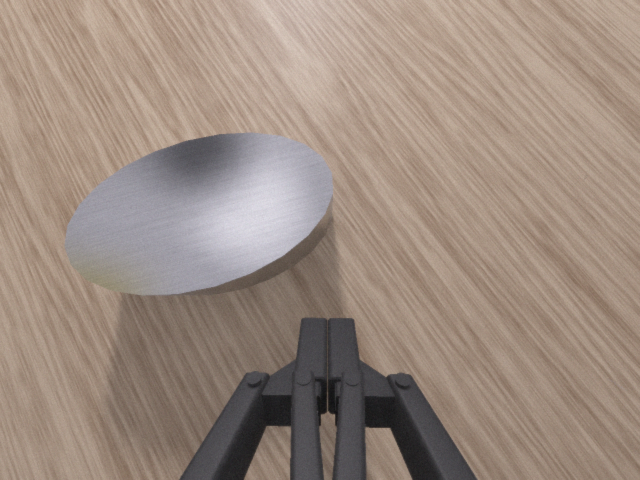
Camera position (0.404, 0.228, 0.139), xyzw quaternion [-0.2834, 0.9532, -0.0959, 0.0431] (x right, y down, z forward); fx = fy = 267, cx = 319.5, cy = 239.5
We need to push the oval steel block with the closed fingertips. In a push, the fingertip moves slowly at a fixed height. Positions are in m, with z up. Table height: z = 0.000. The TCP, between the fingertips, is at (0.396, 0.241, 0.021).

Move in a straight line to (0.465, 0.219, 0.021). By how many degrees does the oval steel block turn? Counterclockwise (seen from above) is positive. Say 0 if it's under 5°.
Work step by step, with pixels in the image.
The push goes from (327, 333) to (228, 206).
In the image, it goes mostly up.
The center of mass is at (217, 221). Projected to the push's height, it's at (214, 218).
The push's line passes right of the center of mass.
Pushing up, right of the center of mass, turns it counterclockwise.
Answer: 13
